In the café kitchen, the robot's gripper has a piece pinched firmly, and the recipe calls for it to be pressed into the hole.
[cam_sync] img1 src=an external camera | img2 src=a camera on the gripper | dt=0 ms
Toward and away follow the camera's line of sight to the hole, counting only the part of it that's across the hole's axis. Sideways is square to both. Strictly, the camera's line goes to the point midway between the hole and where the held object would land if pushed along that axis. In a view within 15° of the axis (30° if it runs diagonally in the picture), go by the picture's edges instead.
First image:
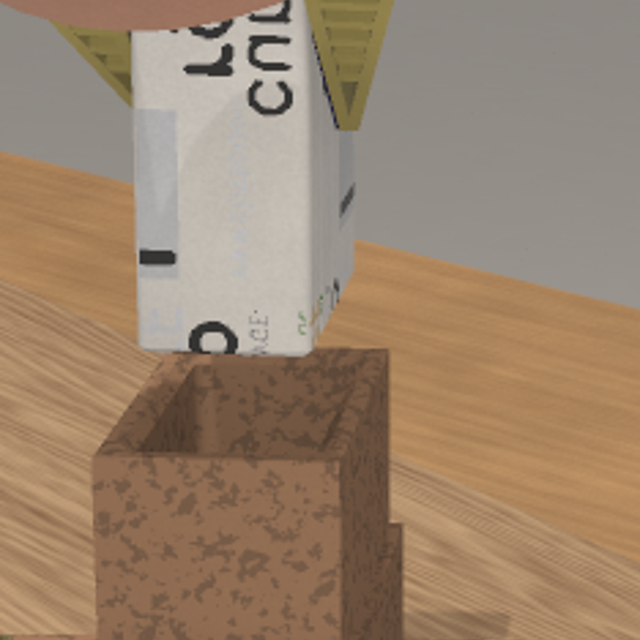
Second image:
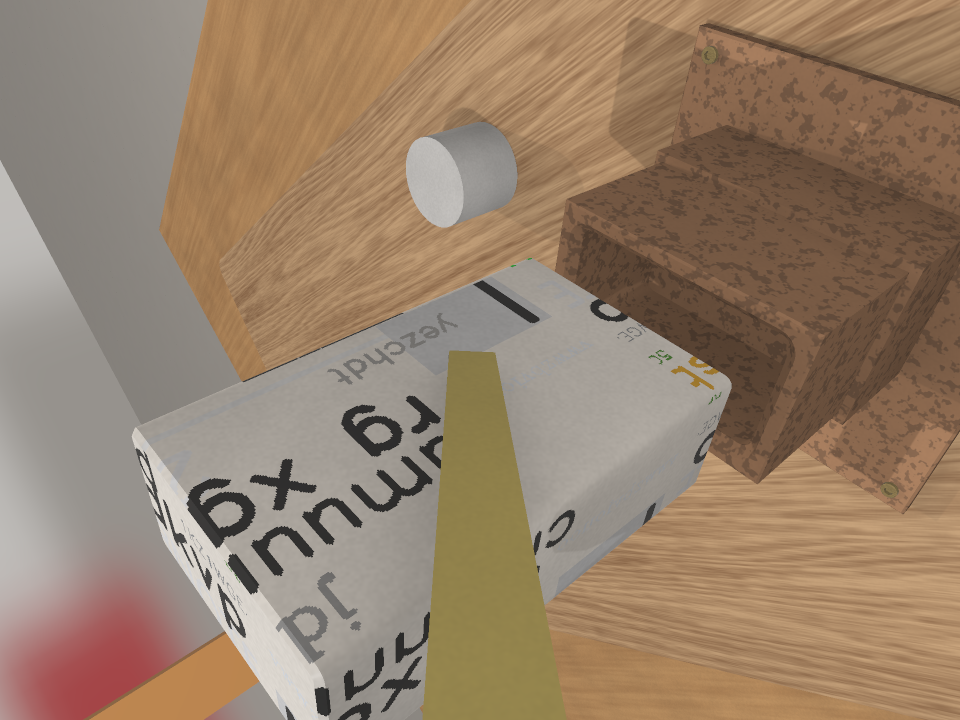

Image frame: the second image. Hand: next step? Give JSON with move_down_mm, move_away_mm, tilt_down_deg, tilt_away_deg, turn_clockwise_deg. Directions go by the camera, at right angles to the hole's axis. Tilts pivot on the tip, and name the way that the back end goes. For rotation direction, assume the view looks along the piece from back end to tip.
{"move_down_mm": 0.2, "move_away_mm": 0.3, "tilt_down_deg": 0, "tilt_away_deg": 0, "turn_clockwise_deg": 0}
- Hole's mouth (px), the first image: (250, 398)
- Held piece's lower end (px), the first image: (251, 311)
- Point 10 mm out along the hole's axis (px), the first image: (249, 340)
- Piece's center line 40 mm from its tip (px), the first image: (248, 68)
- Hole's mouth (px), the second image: (657, 338)
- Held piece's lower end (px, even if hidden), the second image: (610, 365)
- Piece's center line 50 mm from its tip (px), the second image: (398, 491)
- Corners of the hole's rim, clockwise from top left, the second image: (578, 229), (788, 345), (742, 454), (560, 333)
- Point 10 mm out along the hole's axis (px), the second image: (626, 357)
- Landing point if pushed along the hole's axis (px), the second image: (658, 336)
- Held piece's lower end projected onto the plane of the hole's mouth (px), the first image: (253, 398)
